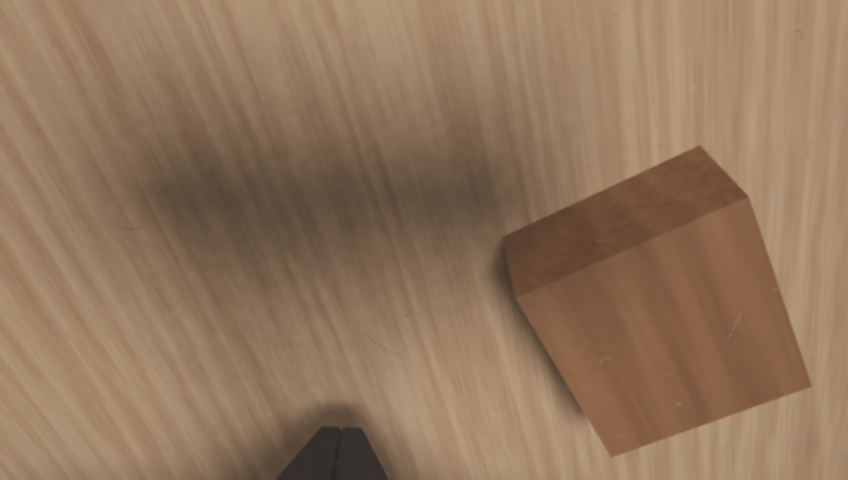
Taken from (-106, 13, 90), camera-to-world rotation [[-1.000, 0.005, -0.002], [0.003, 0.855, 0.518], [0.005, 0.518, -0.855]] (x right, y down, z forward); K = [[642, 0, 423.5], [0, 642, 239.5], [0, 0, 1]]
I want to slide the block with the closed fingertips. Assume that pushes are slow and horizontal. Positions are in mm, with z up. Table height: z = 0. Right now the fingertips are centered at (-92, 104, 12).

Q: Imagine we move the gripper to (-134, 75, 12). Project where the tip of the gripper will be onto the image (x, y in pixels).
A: (602, 316)

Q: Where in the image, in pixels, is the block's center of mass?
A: (653, 309)

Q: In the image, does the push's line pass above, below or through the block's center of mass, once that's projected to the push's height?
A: Above it

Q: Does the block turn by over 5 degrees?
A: Yes
